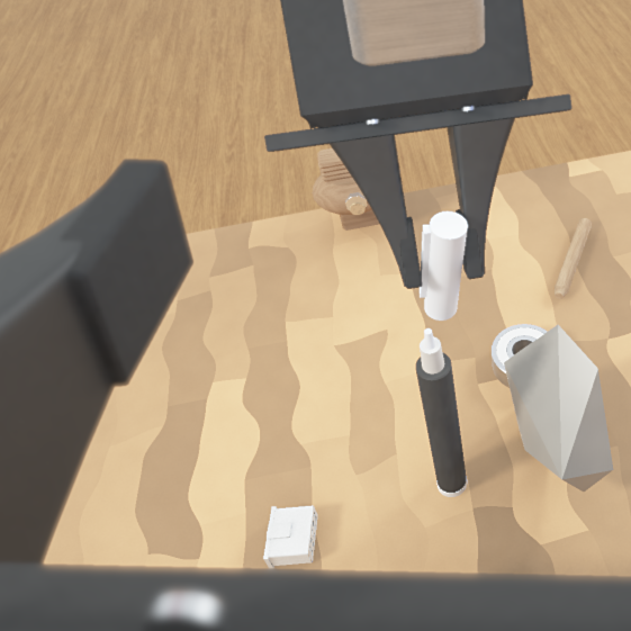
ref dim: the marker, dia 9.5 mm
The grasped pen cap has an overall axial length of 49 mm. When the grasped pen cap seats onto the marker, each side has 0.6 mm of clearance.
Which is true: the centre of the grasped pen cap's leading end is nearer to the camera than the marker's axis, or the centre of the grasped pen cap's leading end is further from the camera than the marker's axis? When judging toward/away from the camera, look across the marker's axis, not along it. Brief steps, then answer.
Bottom at (440, 307), marker at (428, 331)
Gap along the axis ≈ 1.2 mm
Pushed straight on, it lands at (440, 309)
Its miss has a component of 19.7 px further from the camera
Scale that way ≈ 1.89 px/mm
Offset = 19.7 / 1.89 = 10.4 mm
Answer: further
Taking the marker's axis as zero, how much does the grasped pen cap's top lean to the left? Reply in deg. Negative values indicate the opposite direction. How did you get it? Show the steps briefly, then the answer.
Bottom at (440, 307)
30 mm back along its center line: (445, 259)
If it were straight, that would be at (433, 255)
The difference has a component of 10.8 px to the right
At about 2.65 px/mm, that's 10.8 / 2.65 = 4.1 mm
Its top leans asin(4.1 / 30) = 8° that way, so its bottom points to the left
Answer: -8
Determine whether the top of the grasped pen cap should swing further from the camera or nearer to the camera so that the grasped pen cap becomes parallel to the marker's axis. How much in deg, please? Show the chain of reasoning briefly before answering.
Bottom at (440, 307)
30 mm back along its center line: (445, 259)
If it were straight, that would be at (433, 255)
The difference has a component of 5.3 px nearer to the camera
At about 1.85 px/mm, that's 5.3 / 1.85 = 2.9 mm
Its top leans asin(2.9 / 30) = 6° that way, so its bottom points further from the camera
Answer: further, 6°
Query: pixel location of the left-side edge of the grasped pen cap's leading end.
(424, 308)
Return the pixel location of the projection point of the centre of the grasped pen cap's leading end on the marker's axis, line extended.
(427, 329)
